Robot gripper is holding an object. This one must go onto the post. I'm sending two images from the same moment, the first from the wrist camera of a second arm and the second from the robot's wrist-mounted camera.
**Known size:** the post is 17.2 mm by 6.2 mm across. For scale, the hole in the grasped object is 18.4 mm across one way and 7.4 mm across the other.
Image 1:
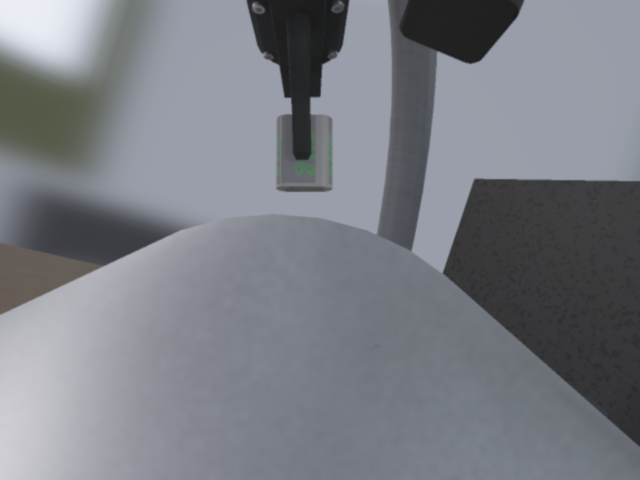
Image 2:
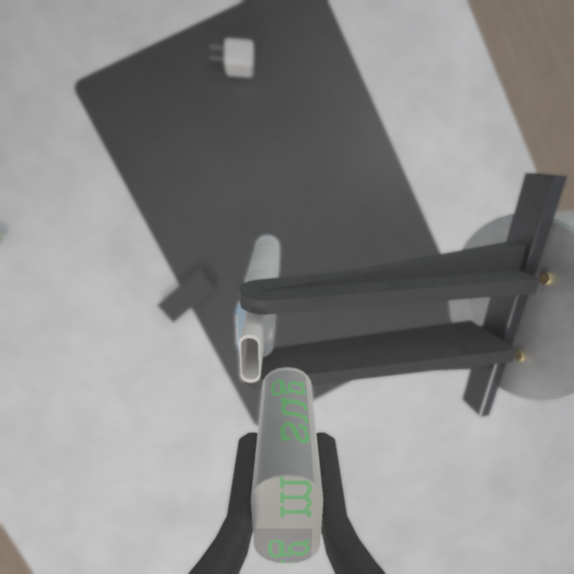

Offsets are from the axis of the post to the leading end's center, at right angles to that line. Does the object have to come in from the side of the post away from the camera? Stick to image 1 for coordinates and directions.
No
